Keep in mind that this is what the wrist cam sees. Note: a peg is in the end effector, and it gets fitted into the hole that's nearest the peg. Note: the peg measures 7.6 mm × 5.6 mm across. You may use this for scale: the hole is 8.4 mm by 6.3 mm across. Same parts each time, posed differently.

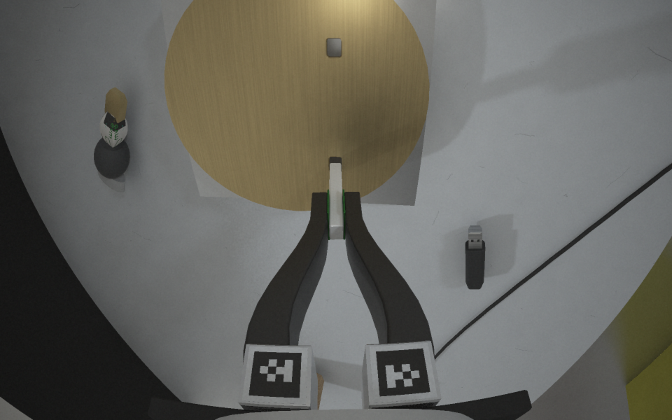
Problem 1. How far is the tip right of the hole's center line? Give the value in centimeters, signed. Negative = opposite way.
0.04
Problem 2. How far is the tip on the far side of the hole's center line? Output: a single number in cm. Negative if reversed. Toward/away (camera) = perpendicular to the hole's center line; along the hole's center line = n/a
0.17
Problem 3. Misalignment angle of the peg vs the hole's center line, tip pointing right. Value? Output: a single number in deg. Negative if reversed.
-6.6
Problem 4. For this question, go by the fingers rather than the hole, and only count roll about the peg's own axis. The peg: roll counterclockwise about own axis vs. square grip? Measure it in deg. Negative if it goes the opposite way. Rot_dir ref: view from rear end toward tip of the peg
0.0
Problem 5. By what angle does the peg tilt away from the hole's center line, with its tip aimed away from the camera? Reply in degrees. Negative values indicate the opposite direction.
-1.7
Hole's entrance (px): (335, 164)
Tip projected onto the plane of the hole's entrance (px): (335, 167)

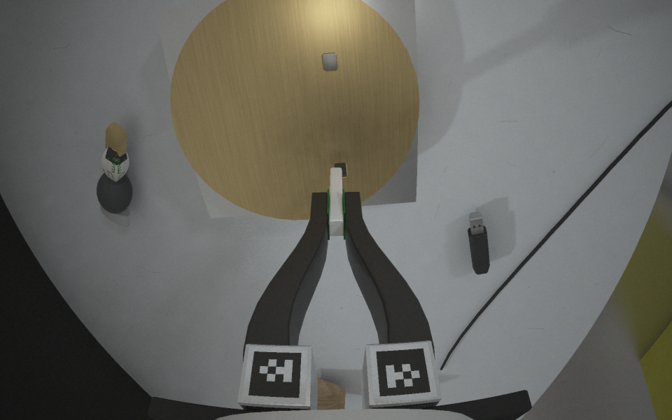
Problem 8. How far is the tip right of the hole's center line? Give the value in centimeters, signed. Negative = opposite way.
-0.23
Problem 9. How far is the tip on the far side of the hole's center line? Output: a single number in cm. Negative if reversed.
-0.32
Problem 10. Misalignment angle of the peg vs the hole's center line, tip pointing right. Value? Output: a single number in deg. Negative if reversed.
0.0
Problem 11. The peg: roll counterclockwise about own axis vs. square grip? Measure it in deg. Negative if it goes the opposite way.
0.0
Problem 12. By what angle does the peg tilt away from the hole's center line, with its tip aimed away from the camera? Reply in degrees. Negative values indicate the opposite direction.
0.0
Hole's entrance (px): (340, 170)
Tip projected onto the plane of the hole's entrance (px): (336, 165)

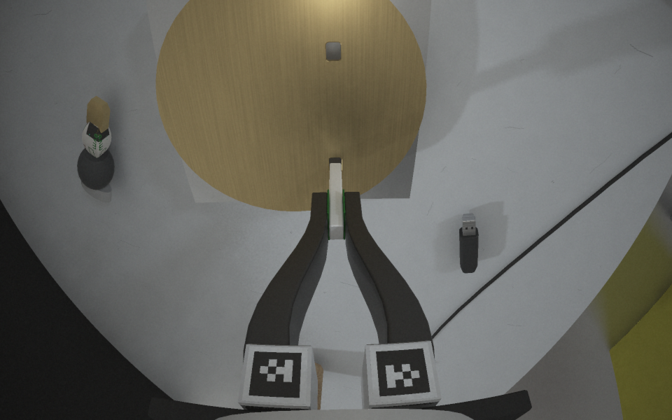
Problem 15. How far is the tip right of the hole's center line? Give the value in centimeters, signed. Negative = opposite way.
0.00
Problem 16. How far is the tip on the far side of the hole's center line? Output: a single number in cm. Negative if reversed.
0.00
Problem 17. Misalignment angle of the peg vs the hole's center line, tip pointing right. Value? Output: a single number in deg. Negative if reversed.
0.0
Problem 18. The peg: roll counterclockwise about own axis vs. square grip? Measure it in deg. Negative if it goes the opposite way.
0.0
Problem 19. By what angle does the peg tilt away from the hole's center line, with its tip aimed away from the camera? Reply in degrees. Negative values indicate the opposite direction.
0.0
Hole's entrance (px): (335, 165)
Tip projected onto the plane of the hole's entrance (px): (335, 165)

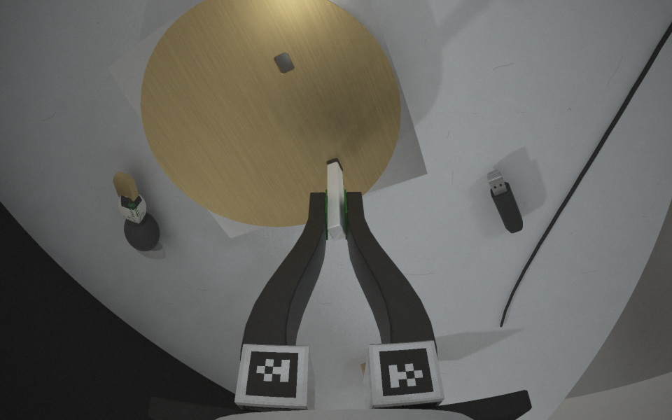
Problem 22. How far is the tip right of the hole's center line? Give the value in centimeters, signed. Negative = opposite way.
-0.01
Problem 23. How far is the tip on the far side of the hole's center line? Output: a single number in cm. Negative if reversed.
-0.03
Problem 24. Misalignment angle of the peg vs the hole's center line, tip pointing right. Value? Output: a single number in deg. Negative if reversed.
-0.4
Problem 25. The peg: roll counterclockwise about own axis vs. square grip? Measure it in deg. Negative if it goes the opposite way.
21.3
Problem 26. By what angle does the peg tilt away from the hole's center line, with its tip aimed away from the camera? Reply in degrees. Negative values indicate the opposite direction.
-0.2
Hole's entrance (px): (334, 166)
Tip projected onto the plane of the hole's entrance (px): (334, 166)

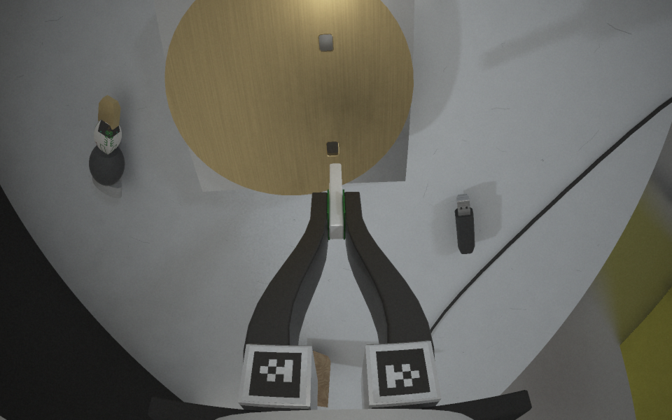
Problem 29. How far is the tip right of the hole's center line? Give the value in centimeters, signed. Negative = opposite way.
0.14
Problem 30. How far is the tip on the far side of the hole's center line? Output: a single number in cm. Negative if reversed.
0.16
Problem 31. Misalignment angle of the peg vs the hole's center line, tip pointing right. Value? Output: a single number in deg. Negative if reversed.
0.0
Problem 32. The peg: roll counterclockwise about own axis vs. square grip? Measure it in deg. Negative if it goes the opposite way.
0.0
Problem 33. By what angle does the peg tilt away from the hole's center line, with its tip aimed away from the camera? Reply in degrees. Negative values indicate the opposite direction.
0.0
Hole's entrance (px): (332, 149)
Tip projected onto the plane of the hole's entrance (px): (335, 151)

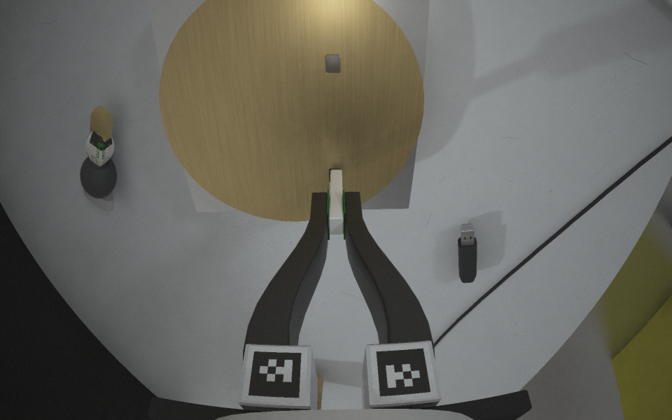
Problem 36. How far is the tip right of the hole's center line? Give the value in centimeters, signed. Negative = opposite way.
0.07
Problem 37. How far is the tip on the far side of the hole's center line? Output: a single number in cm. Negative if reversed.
-0.16
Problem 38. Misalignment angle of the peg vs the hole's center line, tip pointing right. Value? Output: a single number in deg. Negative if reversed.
0.6
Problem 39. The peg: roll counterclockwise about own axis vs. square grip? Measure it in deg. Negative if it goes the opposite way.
-0.1
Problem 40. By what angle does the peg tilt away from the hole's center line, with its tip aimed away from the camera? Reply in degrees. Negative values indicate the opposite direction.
7.0
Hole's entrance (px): (334, 175)
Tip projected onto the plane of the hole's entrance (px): (336, 173)

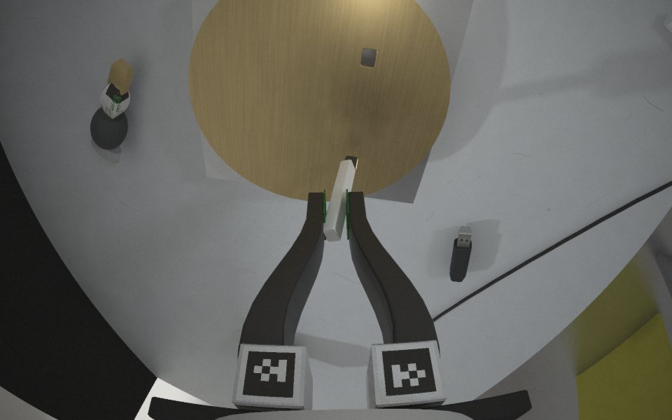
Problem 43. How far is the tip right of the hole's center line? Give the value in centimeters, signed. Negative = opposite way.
-0.11
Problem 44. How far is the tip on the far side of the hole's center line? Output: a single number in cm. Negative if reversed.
-0.60
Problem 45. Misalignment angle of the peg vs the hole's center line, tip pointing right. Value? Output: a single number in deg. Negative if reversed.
6.4
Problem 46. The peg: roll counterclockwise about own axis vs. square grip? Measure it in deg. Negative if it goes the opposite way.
19.2
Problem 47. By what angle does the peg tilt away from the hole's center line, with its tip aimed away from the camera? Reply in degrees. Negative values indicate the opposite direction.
-3.1
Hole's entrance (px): (350, 163)
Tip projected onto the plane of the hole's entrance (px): (349, 153)

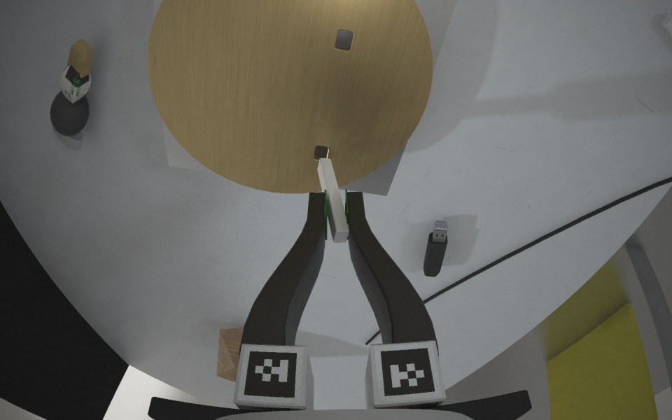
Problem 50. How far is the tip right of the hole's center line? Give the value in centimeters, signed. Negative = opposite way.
0.18
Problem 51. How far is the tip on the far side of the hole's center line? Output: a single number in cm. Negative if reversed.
0.34
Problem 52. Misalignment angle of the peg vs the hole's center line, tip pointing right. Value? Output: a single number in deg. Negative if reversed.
-10.6
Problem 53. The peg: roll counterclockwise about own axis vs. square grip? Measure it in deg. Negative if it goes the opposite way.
-12.6
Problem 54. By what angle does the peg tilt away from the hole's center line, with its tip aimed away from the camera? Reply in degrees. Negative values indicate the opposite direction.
-2.0
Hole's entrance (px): (320, 153)
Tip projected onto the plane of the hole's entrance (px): (324, 159)
